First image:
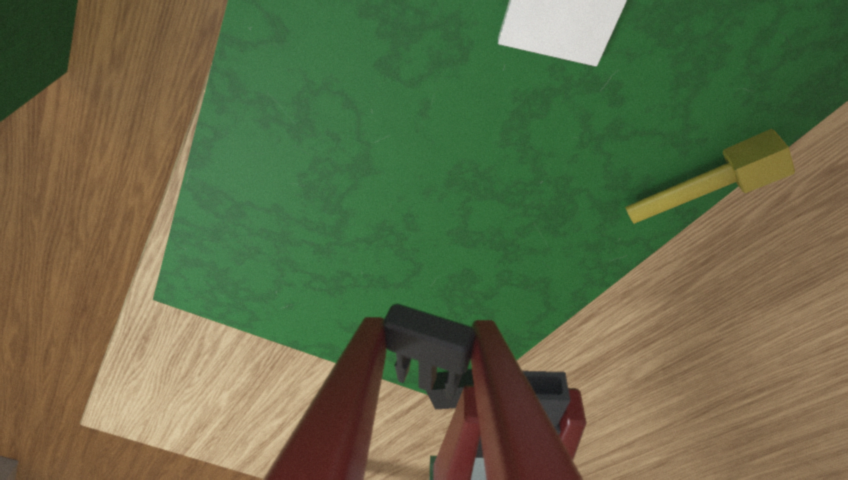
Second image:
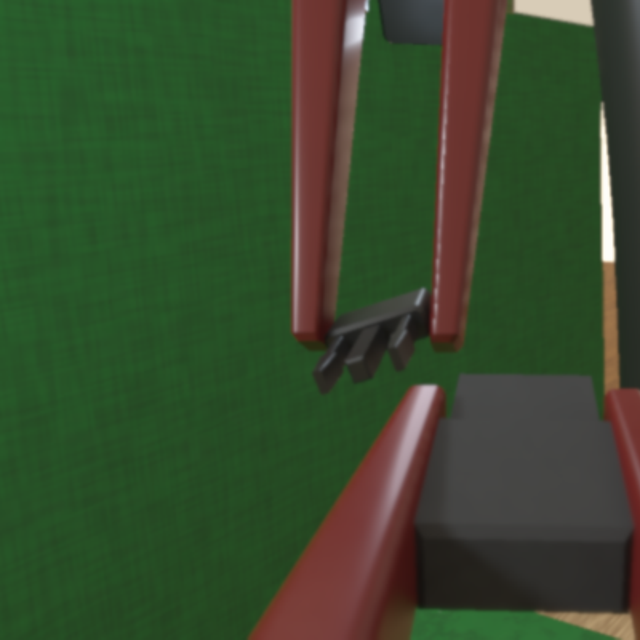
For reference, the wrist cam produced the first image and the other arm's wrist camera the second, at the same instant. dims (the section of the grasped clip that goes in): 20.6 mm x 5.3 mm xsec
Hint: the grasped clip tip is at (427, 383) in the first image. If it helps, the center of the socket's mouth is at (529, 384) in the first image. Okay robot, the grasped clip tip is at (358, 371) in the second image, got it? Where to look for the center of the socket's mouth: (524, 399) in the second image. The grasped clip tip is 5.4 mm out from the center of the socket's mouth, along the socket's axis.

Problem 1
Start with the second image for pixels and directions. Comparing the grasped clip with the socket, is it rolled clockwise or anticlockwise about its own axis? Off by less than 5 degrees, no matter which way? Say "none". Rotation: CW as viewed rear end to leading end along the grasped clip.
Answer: Clockwise
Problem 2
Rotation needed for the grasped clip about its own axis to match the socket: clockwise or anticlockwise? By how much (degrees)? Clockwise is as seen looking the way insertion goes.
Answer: Anticlockwise, 19 degrees
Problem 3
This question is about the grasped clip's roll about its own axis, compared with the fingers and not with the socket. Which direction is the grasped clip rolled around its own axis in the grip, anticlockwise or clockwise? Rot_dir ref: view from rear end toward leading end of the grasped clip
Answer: Clockwise
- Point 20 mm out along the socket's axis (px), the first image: (540, 355)
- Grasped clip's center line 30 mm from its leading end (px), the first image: (428, 334)
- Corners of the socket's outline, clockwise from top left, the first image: (496, 374), (560, 376), (563, 394), (497, 393)
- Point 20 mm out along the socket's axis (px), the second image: (525, 360)
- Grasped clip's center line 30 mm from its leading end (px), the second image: (384, 322)
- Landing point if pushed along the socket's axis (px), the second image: (352, 381)
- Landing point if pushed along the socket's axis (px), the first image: (427, 390)
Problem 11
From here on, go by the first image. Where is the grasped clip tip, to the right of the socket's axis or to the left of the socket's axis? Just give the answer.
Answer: Left
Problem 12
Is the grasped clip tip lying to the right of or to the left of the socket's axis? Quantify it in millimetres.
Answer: Left, 32 mm
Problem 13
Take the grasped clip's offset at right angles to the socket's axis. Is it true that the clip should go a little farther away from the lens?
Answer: Yes
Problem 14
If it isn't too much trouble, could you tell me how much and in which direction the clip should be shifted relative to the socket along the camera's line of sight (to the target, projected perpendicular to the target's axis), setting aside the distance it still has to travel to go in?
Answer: 11 mm away from the camera
